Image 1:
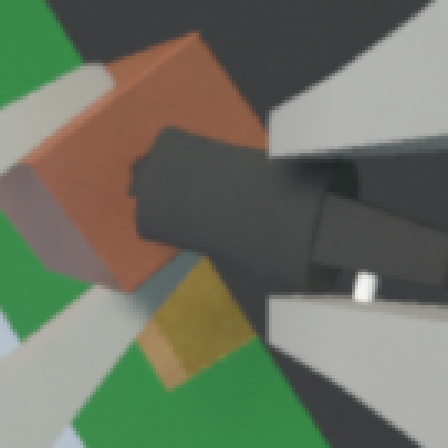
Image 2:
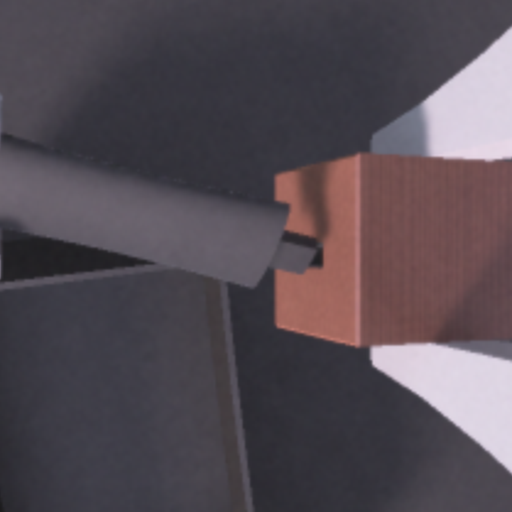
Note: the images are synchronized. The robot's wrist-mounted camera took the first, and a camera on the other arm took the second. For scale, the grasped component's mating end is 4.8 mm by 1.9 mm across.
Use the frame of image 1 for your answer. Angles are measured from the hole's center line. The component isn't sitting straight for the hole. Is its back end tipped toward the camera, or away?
Away
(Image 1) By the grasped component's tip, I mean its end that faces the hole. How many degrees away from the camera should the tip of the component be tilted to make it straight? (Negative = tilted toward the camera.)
11°
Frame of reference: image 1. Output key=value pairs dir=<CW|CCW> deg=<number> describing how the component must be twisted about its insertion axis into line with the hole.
dir=CW deg=41
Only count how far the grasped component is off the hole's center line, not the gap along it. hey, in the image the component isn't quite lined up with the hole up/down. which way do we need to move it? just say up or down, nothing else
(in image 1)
up
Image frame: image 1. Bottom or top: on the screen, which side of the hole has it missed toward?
bottom
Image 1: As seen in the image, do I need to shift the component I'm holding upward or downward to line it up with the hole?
upward
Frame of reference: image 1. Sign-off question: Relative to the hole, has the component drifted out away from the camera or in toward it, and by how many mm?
In toward the camera, 2.6 mm
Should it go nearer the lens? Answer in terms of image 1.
No
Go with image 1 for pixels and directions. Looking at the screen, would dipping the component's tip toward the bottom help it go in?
Yes
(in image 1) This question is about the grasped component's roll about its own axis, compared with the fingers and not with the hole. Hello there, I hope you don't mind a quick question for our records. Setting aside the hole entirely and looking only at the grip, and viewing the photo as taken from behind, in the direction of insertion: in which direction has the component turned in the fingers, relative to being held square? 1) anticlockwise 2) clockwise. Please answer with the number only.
2
